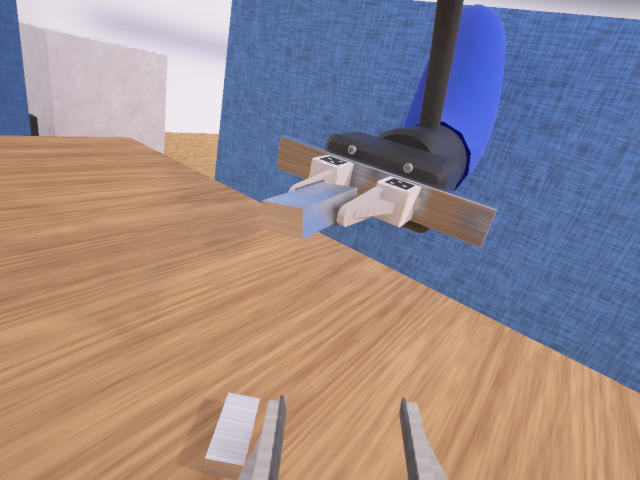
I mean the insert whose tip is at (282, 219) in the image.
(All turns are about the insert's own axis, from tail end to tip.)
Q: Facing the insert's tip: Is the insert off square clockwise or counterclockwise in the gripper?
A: Counterclockwise
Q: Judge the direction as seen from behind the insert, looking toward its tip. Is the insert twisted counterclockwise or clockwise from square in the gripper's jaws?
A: Clockwise
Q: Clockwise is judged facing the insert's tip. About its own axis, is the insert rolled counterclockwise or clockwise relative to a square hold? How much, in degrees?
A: Counterclockwise, 11°
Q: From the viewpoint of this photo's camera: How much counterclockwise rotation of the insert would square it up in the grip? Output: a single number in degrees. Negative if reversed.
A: -11
